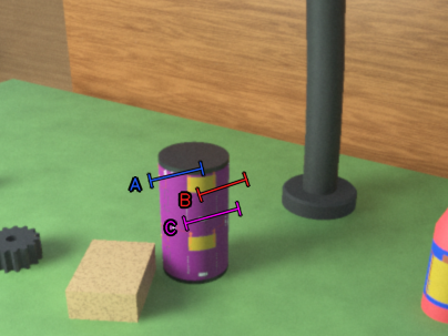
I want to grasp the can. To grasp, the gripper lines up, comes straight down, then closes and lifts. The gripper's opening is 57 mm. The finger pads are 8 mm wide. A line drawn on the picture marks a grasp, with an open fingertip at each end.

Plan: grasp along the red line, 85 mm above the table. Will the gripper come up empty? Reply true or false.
true
